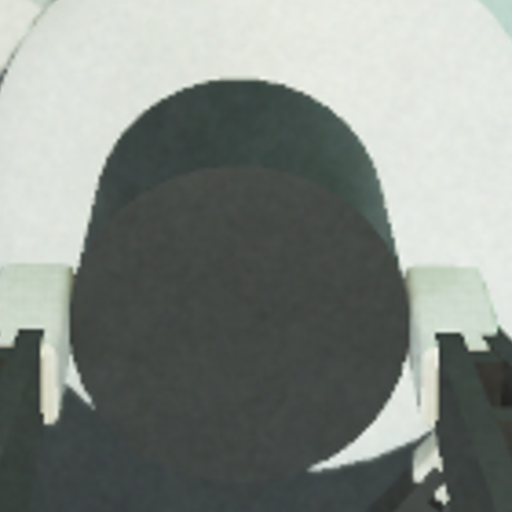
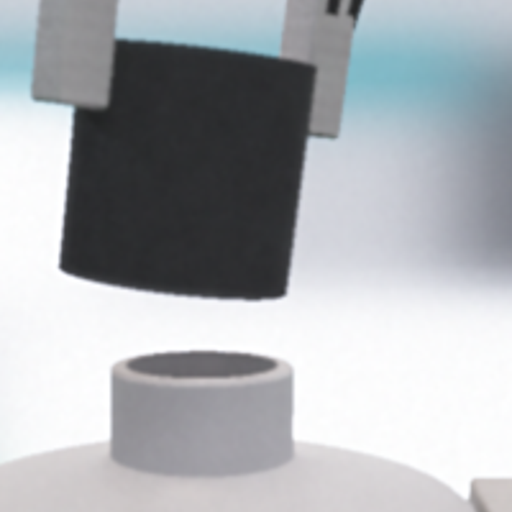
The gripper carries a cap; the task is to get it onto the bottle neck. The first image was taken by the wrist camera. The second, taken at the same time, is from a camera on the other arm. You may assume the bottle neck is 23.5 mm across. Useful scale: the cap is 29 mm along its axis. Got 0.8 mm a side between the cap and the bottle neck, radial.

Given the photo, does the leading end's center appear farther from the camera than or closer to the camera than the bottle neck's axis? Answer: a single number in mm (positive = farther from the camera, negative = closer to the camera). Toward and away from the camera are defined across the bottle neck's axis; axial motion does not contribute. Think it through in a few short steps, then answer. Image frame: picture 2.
Picture 2: leading end at (171, 282), bottle neck at (201, 364)
Picture 1: leading end at (238, 217), bottle neck at (249, 246)
Let g be the gap along the axis, d the offset away from picture 2's camera, and s the offset to the right in picture 2
s ≈ -3.7 mm
In picture 2 it looks 10.5 mm out along the axis: 0.98 g + 0.19 d = 10.5
In picture 1 it looks -2.4 mm out along the axis: 0.31 g - 0.9 d + 0.3 s = -2.4
Solving: g = 9.8 mm, d = 4.8 mm
Final answer: 4.8

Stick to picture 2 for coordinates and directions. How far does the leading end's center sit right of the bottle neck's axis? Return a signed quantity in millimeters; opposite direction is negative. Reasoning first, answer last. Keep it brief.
Leading end at (171, 282), bottle neck at (201, 364)
Gap along the axis ≈ 9.8 mm
Pushed straight on, it lands at (172, 357)
Its miss has a component of 29.1 px left
Scale that way ≈ 7.85 px/mm
Offset = 29.1 / 7.85 = 3.7 mm
Final answer: -3.7
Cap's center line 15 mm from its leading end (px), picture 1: (238, 271)
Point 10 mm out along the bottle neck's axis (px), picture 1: (239, 274)
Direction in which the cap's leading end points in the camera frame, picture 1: [0.05, -0.28, 0.96]
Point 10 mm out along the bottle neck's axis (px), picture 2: (201, 284)
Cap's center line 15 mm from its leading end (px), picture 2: (185, 164)
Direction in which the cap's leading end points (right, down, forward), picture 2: [-0.11, 0.98, 0.17]
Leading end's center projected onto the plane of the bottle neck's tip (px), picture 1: (248, 192)

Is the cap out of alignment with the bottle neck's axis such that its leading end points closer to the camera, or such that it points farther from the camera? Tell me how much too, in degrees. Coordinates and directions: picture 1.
2° closer

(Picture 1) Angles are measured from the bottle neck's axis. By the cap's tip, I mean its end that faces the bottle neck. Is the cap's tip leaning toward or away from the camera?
It's leaning toward the camera.
